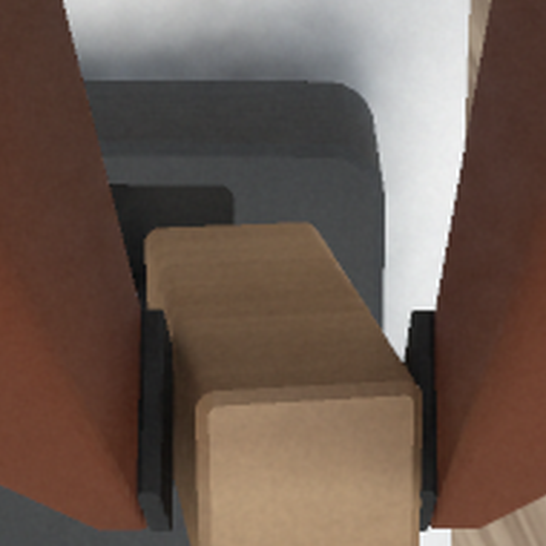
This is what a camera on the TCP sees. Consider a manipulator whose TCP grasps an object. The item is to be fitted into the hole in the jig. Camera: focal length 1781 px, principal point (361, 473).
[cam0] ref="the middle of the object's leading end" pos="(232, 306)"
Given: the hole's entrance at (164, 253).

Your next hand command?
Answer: Tilt the object's tail end 9° left and 3° away from the camera, pivoting on its tip. Move the object 1.0 cm left and 1.2 cm away from the camera. Then slide it straight in.
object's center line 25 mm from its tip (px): (262, 378)
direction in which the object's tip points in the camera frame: [-0.19, -0.38, 0.91]
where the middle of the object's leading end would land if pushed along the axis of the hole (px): (247, 190)
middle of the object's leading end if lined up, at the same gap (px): (130, 382)
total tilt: 9°
